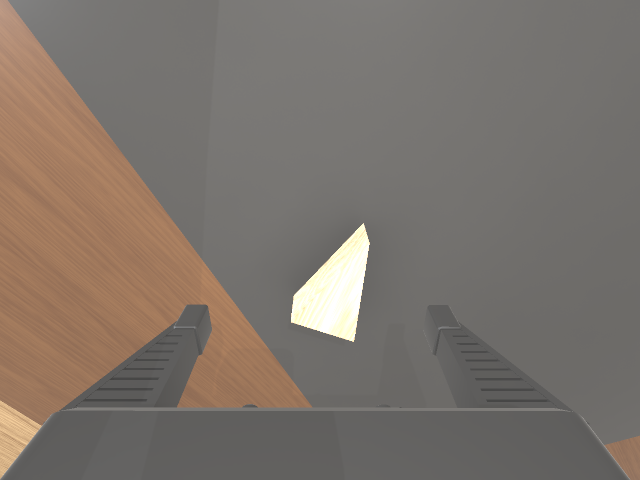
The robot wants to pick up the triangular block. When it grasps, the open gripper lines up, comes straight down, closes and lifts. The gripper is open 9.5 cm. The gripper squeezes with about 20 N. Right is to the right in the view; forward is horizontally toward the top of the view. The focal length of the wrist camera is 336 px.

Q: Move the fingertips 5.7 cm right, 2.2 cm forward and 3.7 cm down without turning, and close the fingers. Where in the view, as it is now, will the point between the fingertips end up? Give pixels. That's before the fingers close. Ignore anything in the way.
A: (429, 237)

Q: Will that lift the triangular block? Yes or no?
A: No
